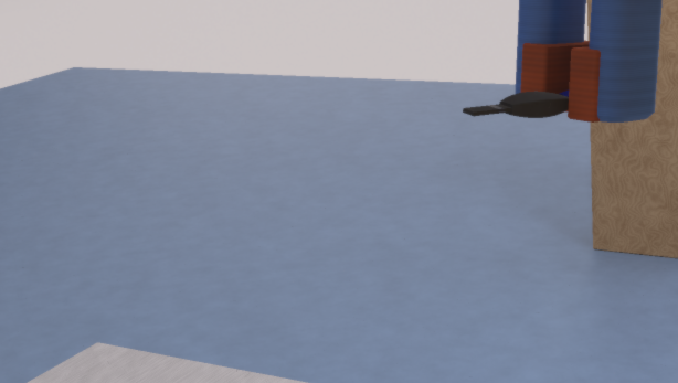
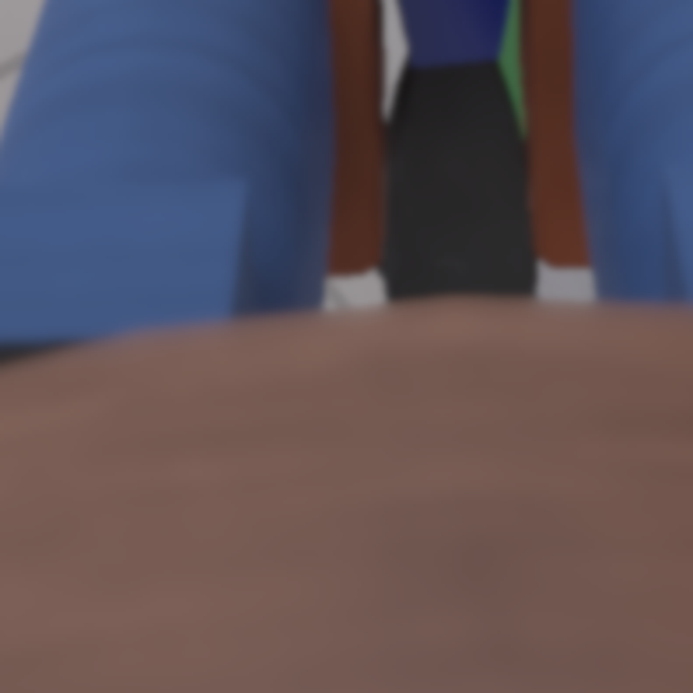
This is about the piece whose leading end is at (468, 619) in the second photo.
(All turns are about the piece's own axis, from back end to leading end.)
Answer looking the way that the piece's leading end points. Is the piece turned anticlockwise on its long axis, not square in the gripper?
Yes
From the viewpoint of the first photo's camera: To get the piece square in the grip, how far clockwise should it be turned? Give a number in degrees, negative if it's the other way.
-8
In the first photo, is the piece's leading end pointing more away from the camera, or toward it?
Toward
